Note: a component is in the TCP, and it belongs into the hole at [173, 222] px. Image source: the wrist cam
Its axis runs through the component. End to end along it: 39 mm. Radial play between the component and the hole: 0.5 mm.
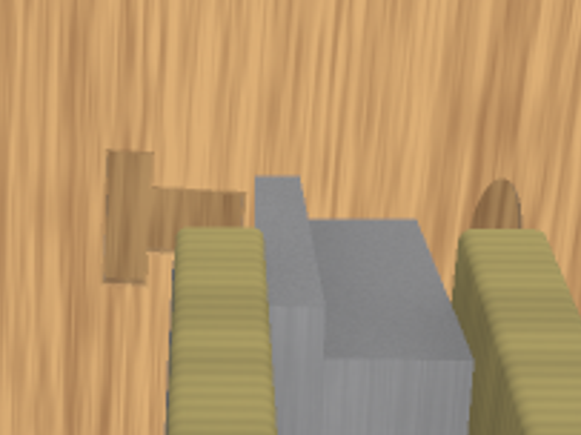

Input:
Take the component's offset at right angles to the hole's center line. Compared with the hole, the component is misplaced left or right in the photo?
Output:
Right

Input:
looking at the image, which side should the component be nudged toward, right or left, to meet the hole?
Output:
left

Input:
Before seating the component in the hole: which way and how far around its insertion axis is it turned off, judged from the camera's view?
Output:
counterclockwise 3°

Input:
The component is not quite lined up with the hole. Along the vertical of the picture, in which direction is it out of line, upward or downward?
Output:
Upward

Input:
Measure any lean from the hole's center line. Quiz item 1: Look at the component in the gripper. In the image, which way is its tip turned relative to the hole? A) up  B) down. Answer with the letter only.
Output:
A

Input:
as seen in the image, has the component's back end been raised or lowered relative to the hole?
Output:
it's been lowered.

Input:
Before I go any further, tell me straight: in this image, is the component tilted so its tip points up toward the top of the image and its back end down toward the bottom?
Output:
Yes
